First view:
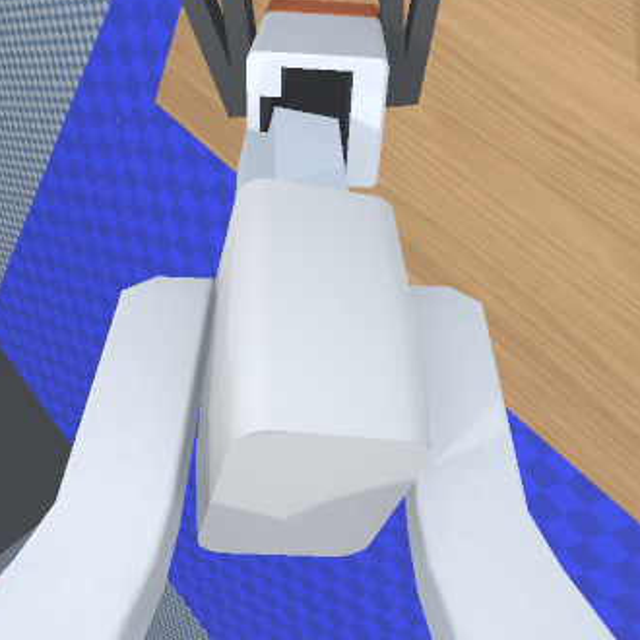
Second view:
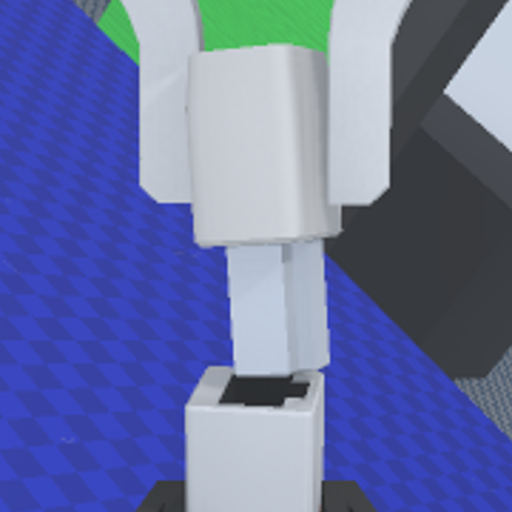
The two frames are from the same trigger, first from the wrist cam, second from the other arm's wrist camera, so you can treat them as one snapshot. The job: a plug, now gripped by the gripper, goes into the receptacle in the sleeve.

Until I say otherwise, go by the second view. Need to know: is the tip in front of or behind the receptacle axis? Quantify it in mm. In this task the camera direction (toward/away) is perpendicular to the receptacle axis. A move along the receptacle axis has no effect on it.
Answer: 3 mm behind
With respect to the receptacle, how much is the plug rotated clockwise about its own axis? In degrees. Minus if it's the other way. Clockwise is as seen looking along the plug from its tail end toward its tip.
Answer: 12
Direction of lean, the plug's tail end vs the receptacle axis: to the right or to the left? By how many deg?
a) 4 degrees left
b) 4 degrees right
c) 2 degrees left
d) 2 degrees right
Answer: a
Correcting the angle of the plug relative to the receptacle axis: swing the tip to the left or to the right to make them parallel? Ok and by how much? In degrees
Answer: 4 degrees left
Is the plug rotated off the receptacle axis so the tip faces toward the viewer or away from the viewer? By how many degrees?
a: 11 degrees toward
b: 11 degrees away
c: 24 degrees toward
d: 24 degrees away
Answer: a
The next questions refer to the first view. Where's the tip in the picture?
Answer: (293, 155)
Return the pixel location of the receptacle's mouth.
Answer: (315, 124)
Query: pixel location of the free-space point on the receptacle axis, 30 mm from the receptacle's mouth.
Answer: (297, 311)
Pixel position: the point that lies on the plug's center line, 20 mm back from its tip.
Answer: (299, 301)
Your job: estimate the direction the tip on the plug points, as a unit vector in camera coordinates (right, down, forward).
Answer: [-0.07, -0.63, 0.77]
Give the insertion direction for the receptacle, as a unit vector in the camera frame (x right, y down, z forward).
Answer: [0.01, -0.48, 0.88]
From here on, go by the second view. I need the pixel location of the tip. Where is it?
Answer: (279, 369)
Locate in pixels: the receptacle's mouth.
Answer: (257, 387)
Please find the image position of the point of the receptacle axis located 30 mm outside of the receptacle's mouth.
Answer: (258, 127)
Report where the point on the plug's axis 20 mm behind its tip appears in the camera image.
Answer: (267, 197)
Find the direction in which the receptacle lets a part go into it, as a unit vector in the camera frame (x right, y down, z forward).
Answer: [0.00, 0.95, 0.30]
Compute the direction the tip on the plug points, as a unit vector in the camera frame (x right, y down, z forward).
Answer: [0.07, 0.99, 0.11]
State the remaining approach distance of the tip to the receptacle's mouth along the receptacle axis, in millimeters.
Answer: 1 mm
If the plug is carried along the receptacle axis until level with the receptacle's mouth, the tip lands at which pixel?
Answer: (278, 380)
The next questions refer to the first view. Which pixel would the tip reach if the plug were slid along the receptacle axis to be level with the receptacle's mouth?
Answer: (294, 150)
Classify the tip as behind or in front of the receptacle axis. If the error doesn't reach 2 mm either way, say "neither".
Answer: Behind
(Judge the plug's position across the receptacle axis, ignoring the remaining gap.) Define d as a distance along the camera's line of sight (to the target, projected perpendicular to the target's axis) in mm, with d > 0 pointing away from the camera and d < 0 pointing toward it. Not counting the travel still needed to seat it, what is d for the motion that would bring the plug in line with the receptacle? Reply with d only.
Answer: -3
